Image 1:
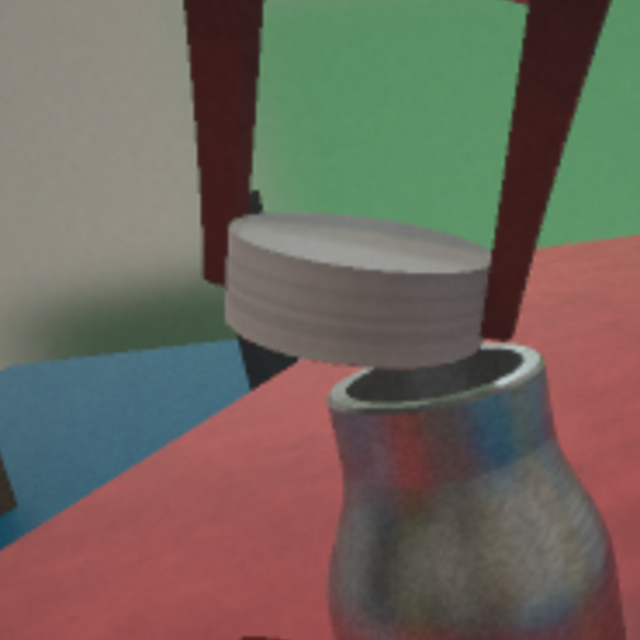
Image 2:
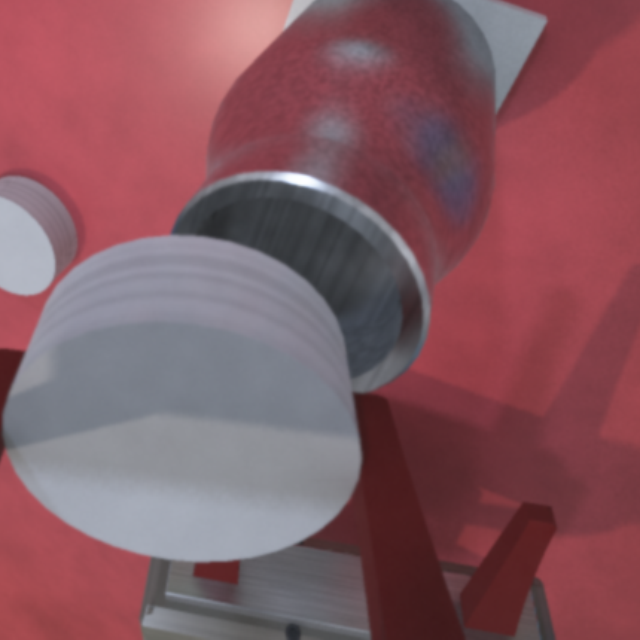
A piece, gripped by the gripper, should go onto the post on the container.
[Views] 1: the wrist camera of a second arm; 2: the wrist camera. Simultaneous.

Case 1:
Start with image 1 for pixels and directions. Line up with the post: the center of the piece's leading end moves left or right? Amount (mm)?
right, 15.1 mm
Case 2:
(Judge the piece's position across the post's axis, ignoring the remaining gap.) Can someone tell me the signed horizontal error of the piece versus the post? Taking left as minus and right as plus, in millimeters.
-15.1 mm
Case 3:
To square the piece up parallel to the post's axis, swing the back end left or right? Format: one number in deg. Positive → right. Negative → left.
-17
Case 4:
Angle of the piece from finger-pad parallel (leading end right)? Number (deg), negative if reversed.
0
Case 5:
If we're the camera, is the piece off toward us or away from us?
toward us
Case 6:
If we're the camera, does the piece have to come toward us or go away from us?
away from us
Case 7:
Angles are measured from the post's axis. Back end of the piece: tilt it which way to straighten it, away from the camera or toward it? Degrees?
Away from the camera, 7°
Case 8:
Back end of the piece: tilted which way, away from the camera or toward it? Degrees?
Toward the camera, 7°
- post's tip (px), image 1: (436, 372)
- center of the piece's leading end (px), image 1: (358, 324)
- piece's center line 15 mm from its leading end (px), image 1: (365, 259)
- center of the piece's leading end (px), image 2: (189, 358)
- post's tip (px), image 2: (287, 294)
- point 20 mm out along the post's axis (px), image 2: (254, 369)
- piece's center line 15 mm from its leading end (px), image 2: (181, 430)
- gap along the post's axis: 15.3 mm
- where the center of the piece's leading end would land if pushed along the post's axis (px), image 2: (219, 305)
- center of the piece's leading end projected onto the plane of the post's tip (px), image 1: (372, 389)
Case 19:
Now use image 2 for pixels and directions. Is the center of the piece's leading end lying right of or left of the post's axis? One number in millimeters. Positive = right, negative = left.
-10.7
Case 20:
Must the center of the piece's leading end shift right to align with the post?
yes
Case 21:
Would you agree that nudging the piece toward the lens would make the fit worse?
No
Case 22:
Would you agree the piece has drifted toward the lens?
No
